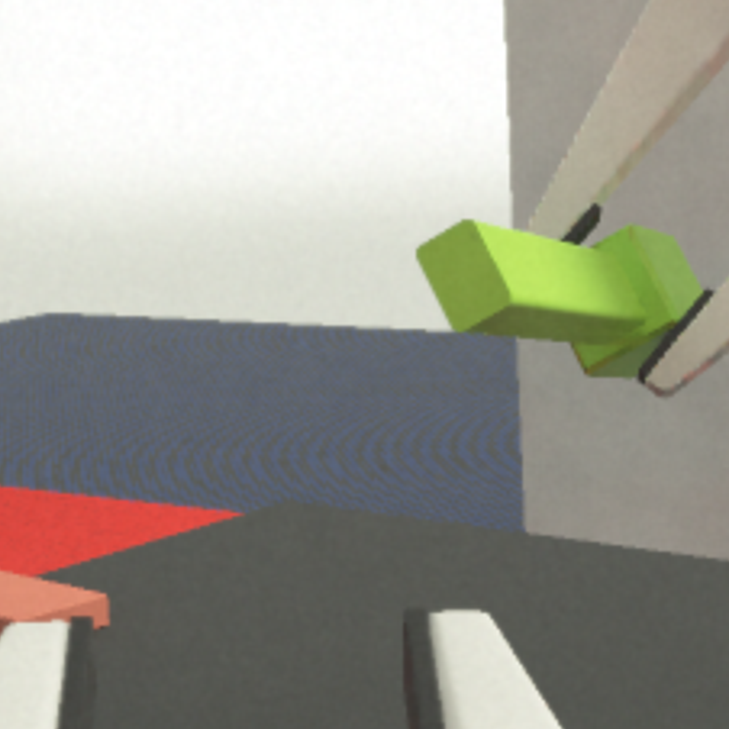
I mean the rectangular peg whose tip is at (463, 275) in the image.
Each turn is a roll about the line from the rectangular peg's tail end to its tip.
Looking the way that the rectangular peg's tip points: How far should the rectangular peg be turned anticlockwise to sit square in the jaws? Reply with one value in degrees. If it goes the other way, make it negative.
-24
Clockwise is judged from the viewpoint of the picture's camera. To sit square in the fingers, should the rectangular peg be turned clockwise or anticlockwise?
Anticlockwise
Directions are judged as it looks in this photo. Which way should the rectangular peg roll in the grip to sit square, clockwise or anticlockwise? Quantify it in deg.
Anticlockwise, 24°
